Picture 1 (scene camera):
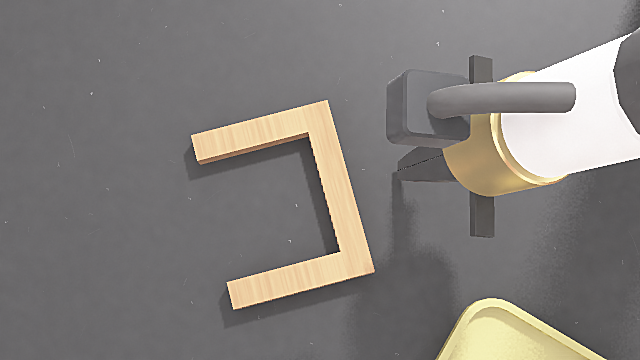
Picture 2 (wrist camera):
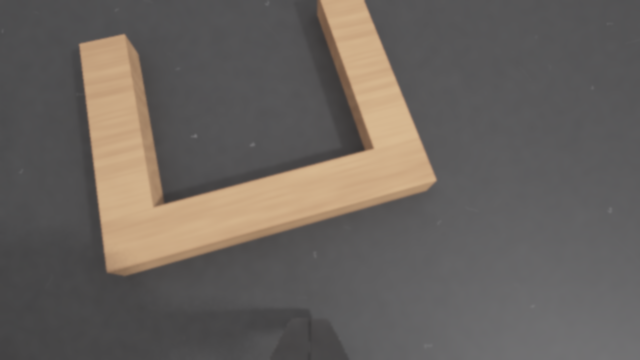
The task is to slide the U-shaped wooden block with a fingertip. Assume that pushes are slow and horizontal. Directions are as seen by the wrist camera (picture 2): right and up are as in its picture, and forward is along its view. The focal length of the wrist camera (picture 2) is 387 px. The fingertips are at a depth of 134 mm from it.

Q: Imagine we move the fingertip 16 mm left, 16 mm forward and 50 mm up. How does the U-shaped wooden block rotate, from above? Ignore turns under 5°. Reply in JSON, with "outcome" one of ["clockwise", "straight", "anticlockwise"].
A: {"outcome": "straight"}
